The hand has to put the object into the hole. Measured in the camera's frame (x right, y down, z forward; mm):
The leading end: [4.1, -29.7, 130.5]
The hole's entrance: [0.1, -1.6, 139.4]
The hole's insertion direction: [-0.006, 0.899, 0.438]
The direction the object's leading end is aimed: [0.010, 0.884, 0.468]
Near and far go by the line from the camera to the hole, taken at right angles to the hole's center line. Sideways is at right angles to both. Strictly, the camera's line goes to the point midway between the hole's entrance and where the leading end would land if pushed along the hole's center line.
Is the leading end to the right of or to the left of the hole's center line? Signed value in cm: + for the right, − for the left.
0.38
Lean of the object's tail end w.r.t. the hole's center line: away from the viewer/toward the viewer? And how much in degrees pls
2 degrees toward
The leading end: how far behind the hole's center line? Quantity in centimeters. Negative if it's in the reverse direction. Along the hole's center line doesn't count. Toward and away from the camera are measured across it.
0.43
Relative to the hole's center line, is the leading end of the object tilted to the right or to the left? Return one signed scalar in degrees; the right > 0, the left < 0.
1
